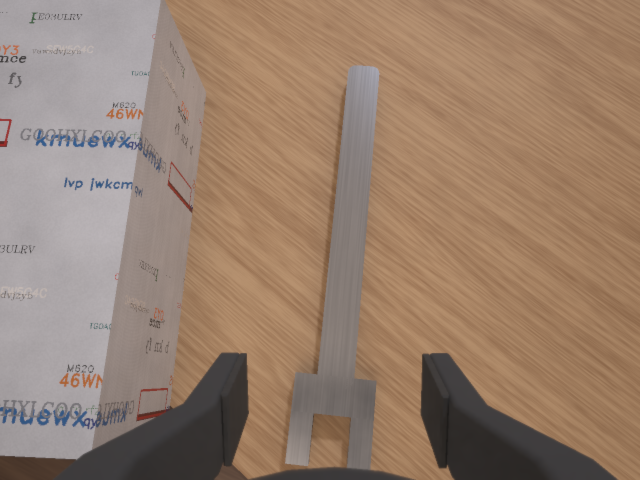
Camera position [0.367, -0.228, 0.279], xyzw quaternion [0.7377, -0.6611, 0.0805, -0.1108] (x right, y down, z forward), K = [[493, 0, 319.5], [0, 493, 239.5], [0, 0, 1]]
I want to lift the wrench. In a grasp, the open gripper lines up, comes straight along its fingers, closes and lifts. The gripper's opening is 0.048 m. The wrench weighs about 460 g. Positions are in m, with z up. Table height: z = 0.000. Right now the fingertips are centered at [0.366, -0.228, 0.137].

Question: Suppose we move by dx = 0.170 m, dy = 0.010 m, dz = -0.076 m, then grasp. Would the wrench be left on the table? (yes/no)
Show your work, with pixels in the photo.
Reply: Open fingertips: [303, 41] and [395, 39]
Their height above the table: 0.060 m
Way in: clear.
Between the pads: nothing. They close 0.050 m short of it.
Answer: yes
